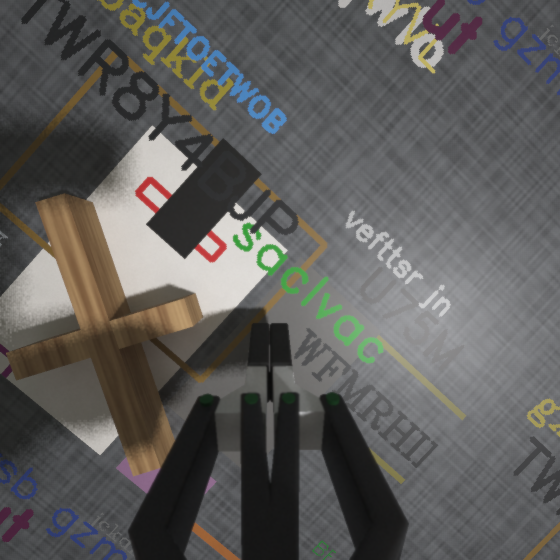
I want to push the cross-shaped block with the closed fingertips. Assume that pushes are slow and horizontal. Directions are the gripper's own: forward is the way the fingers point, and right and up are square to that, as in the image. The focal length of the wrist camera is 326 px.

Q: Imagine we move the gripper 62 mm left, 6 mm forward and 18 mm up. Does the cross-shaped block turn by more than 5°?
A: Yes
